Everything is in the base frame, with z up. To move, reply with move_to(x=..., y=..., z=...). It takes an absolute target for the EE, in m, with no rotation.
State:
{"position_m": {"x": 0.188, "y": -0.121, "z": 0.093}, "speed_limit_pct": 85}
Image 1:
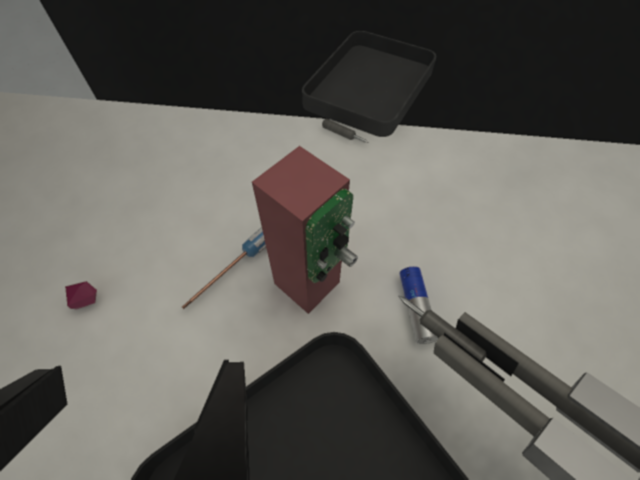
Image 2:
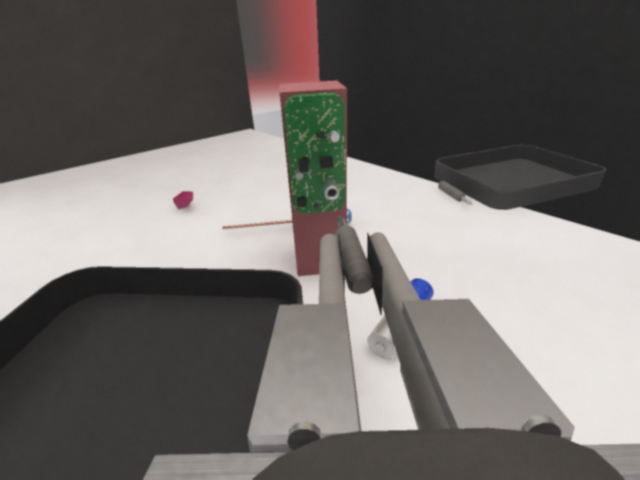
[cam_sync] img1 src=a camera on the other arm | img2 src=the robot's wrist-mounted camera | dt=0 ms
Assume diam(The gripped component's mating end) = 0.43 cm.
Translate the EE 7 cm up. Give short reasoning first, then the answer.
Now at {"x": 0.188, "y": -0.121, "z": 0.093}
Move by {"x": 0.000, "y": 0.000, "z": 0.070}
x: 0.188 + 0.000 = 0.188
y: -0.121 + 0.000 = -0.121
z: 0.093 + 0.070 = 0.163
Answer: move_to(x=0.188, y=-0.121, z=0.163)
